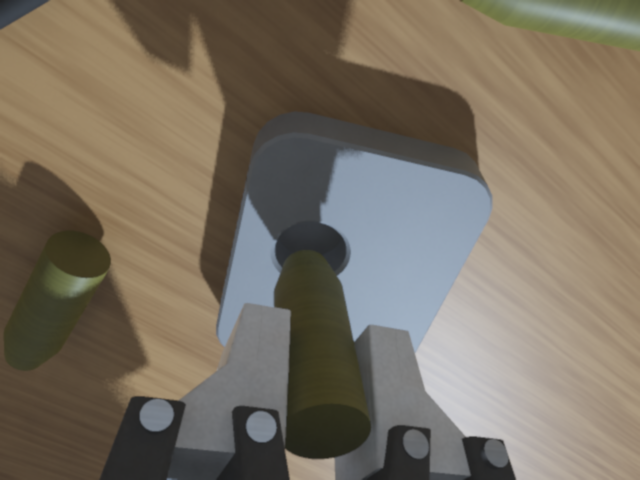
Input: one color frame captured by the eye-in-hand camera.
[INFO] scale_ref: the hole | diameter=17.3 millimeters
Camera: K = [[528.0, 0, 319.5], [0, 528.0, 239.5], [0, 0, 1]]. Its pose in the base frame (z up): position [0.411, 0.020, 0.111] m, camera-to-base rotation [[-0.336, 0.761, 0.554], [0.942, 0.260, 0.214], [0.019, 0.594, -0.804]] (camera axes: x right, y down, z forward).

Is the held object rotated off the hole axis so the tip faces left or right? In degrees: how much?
left, 5°
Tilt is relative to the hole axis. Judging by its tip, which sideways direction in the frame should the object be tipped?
Right
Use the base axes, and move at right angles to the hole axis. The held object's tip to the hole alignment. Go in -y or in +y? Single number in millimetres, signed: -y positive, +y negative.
-1
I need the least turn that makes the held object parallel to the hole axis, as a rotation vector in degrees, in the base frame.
[4, 2, 0]
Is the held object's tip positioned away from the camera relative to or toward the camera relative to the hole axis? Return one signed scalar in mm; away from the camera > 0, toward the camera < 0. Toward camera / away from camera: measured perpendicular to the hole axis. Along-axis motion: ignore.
1
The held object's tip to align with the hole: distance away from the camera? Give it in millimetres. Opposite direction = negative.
-1
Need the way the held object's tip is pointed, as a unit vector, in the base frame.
[0.04, -0.07, -1.00]
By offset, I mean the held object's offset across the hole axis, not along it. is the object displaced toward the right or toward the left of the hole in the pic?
toward the left
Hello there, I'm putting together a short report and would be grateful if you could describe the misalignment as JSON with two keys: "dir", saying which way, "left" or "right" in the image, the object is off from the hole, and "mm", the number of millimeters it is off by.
{"dir": "left", "mm": 1}
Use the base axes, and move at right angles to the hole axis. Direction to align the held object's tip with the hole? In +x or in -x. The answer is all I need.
-x
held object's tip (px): [305, 267]
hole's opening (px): [310, 253]
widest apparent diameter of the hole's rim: 72 px
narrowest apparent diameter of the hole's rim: 57 px
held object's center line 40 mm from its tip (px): [323, 412]
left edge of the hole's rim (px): [274, 253]
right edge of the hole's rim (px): [346, 253]
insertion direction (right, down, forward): [-0.02, -0.59, 0.80]
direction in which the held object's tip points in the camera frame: [-0.10, -0.58, 0.81]
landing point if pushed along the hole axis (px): [305, 257]
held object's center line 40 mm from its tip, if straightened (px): [304, 415]
